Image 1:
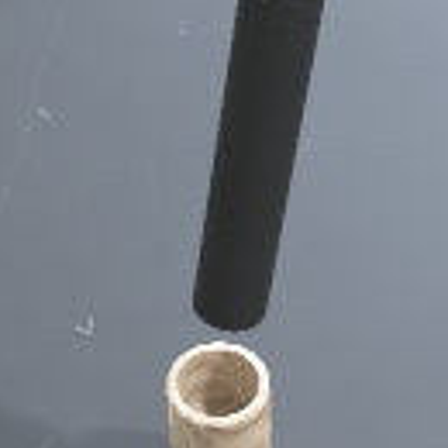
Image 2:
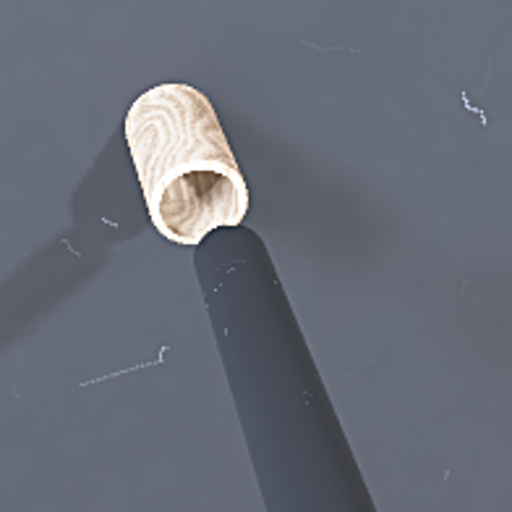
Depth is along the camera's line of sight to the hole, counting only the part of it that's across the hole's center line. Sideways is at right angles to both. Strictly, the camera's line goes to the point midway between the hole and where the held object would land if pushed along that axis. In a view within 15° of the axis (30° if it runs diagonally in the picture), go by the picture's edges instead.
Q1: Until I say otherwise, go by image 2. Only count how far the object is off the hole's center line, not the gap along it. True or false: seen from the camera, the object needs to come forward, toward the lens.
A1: False

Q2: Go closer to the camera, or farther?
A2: Farther.

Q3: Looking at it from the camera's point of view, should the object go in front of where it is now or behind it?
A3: behind

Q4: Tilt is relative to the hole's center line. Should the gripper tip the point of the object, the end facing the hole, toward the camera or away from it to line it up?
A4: Toward the camera

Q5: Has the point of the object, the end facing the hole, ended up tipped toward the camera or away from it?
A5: Away from it

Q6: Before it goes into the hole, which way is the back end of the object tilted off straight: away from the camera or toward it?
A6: The back end is tilted 12° toward the camera.

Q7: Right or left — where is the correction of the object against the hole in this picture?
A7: Left

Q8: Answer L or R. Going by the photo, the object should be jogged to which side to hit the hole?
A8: L
